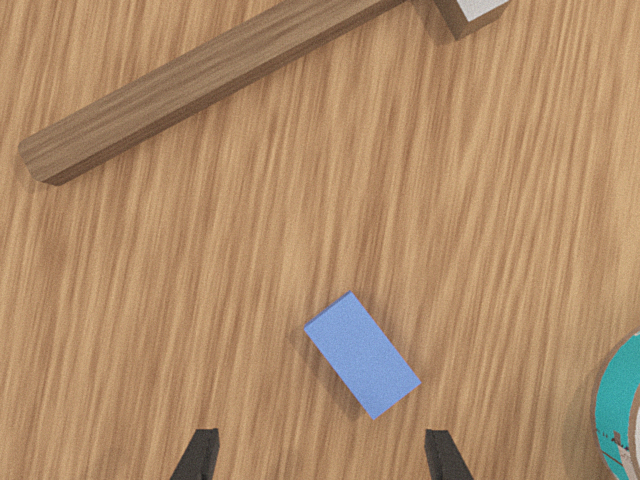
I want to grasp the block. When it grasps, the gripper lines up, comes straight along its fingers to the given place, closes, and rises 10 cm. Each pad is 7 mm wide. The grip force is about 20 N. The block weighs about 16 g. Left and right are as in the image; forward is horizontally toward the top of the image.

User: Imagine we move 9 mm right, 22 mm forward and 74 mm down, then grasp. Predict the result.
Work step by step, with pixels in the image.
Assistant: Open fingertips: [273, 327] and [413, 328]
Their height above the table: 8 mm
Way in: clear.
The fingers overlap it by 10 mm from their tips.
Width at the pads: 35 mm
Once gripped, the pads press on it about 10° from head-on.
Weight: about 16 g
Center of mass: [361, 352]
The pads can hold that.
Answer: It's held firmly, and lifts cleanly.
